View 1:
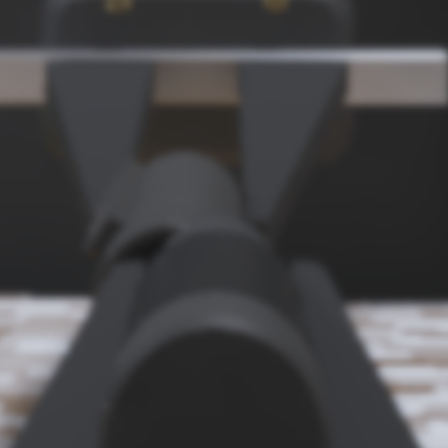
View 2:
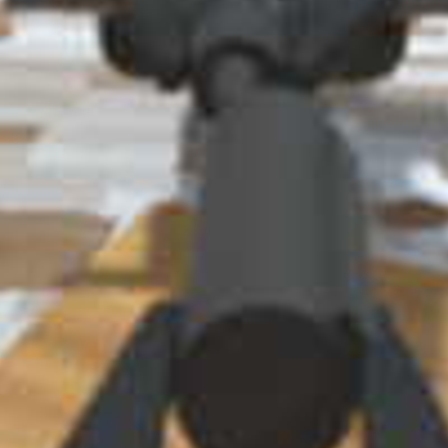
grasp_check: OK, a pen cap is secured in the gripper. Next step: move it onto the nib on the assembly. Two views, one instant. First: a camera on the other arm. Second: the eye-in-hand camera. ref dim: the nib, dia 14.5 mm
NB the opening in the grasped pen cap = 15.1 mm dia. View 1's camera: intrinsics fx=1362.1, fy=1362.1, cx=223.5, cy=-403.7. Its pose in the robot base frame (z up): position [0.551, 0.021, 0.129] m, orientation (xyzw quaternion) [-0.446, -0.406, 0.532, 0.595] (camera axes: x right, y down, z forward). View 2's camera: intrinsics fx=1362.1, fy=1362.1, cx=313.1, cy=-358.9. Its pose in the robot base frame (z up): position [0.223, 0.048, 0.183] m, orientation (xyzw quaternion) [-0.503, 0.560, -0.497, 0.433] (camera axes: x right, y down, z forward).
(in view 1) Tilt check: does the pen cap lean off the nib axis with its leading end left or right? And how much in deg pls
0°
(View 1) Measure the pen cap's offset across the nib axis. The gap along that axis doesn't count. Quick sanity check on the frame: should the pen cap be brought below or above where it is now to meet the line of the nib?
Above
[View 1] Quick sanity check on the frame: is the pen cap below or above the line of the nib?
Below
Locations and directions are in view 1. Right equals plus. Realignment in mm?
5 mm
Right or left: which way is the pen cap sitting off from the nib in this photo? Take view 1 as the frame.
left
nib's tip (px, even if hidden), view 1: (218, 263)
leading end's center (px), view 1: (170, 310)
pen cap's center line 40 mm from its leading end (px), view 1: (181, 230)
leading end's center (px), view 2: (272, 152)
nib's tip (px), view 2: (233, 112)
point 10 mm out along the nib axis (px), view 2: (229, 149)
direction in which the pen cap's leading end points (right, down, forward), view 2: [-0.02, -0.09, 1.00]
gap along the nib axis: 1 mm
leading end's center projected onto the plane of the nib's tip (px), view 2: (272, 149)
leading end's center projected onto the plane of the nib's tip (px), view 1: (170, 312)
